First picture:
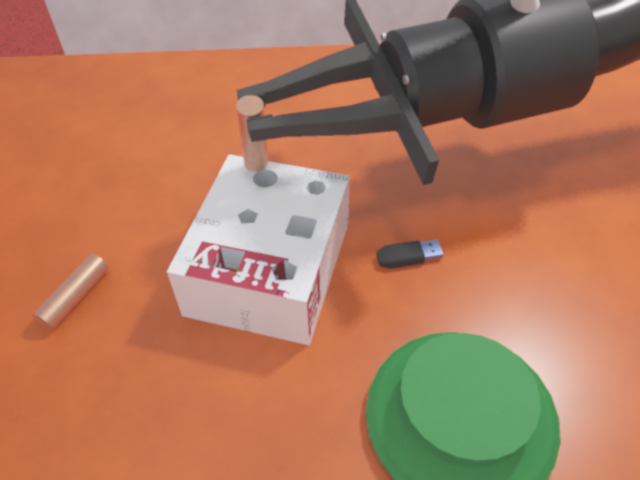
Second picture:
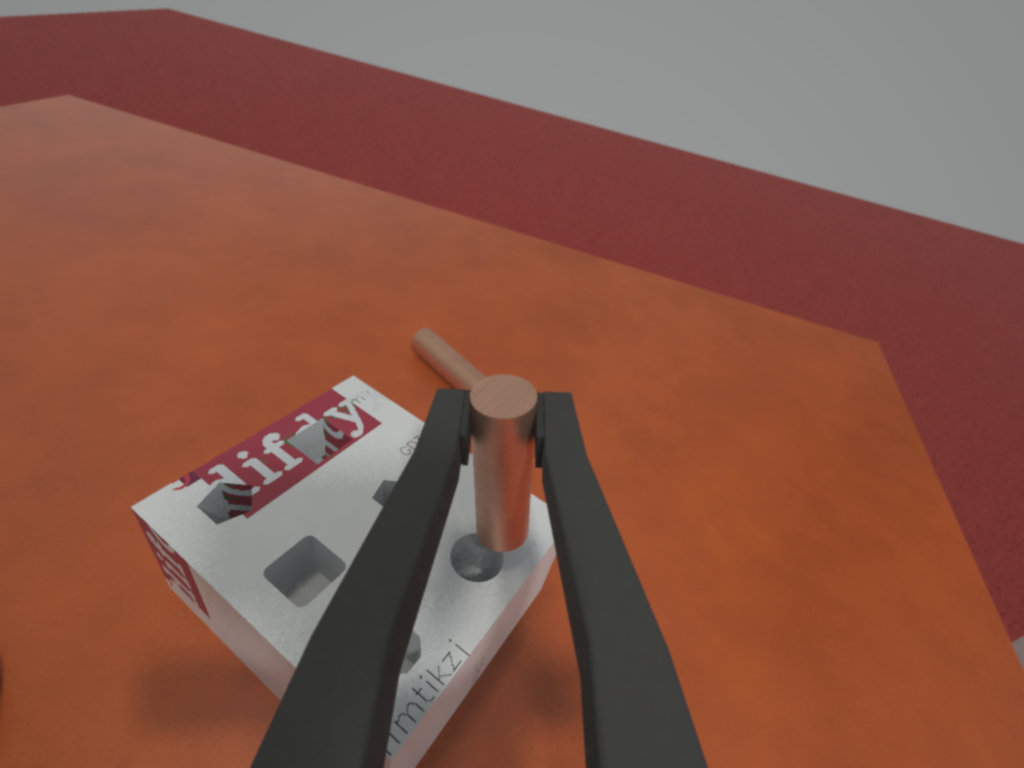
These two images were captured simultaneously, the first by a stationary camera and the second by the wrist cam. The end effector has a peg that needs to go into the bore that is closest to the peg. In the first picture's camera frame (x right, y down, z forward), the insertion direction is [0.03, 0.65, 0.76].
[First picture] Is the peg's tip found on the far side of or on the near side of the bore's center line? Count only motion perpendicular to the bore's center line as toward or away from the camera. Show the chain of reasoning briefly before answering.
The first picture: tip at x=255, y=162, bore at x=265, y=178
The second picture: tip at x=502, y=528, bore at x=477, y=556
Let g be the gap along the axis, d the offset away from the first picture's camera, and s the offset to the right in the first picture
s ≈ -4.5 mm
In the first picture it looks 10.3 mm out along the axis: 0.71 g + 0.7 d + 0.01 s = 10.3
In the second picture it looks 5.0 mm across the axis (right is positive): 1.0 d - 0.02 s = 5.0
Solving: g = 9.7 mm, d = 4.9 mm
Final answer: Far side

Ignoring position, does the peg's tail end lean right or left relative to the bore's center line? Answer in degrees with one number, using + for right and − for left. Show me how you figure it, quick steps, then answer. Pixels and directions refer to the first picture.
Tip at x=255, y=162
30 mm back along its center line: x=252, y=129
If it were straight, that would be at x=250, y=123
The difference has a component of 1.1 px right
At about 1.77 px/mm, that's 1.1 / 1.77 = 0.6 mm
Its tail end leans asin(0.6 / 30) = 1° that way, so its tip points left
Final answer: 1

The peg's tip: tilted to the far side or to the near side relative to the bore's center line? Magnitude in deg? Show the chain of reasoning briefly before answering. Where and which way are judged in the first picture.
If it were straight, the peg would be seen about 47° from end-on
It's seen about 38° from end-on
Its tail end leans 47 - 38 = 9° to the near side, so its tip points to the far side
Final answer: 9 degrees to the far side

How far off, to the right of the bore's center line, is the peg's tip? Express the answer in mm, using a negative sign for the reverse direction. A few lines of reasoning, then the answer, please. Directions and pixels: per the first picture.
Tip at x=255, y=162, bore at x=265, y=178
Gap along the axis ≈ 9.6 mm
Pushed straight in, it lands at x=257, y=173
Its miss has a component of 7.4 px left
Scale that way ≈ 1.63 px/mm
Offset = 7.4 / 1.63 = 4.5 mm
Final answer: -4.5
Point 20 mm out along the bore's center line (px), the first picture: x=262, y=154
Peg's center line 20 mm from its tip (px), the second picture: x=502, y=482
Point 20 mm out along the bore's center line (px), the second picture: x=487, y=515
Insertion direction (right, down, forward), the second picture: [-0.17, 0.75, 0.64]
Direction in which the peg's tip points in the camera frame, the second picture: [-0.02, 0.76, 0.64]
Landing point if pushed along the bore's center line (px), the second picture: x=497, y=547

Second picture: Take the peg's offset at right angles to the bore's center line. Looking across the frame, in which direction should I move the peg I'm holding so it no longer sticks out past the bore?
To the left.

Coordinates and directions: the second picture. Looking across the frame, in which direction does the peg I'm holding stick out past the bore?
To the right.
